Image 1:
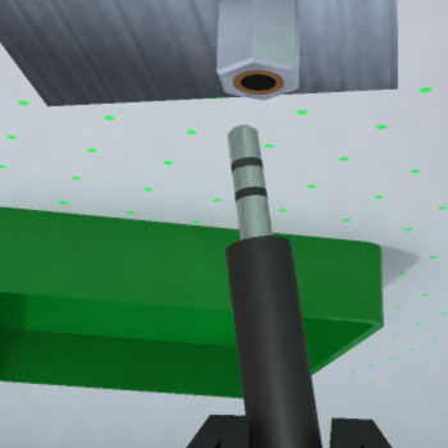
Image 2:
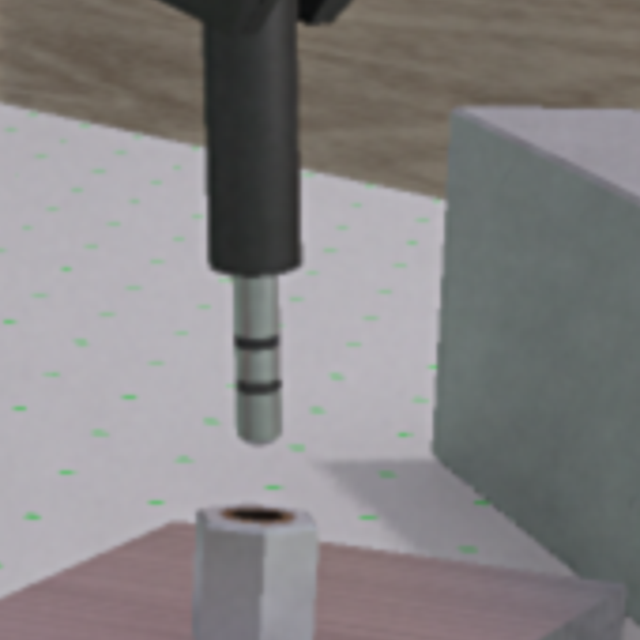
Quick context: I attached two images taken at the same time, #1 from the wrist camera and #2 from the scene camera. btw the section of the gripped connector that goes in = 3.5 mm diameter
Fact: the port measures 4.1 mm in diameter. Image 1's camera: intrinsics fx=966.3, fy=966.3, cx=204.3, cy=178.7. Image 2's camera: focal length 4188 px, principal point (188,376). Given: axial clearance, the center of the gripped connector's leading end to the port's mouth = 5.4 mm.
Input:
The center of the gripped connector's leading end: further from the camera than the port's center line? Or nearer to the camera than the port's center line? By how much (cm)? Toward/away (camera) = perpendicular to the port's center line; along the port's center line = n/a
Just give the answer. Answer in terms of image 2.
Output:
0.21 cm further
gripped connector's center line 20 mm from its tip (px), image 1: (265,301)
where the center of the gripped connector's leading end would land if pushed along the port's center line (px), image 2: (256,509)
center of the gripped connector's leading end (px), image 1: (241,129)
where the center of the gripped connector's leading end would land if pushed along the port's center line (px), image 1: (243,87)
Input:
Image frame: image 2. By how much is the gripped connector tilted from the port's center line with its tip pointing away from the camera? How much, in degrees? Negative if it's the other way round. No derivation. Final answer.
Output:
+8
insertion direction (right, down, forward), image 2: [-0.05, 0.98, 0.19]
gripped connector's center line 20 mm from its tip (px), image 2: (253,186)
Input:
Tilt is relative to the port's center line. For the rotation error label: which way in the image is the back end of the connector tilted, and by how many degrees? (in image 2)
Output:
Left, 4°
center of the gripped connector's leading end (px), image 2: (259,440)
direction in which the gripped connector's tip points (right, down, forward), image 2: [0.03, 0.95, 0.31]
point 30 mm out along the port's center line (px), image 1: (252,345)
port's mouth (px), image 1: (258,82)
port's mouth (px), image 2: (257,515)
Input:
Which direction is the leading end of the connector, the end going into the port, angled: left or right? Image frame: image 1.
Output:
left
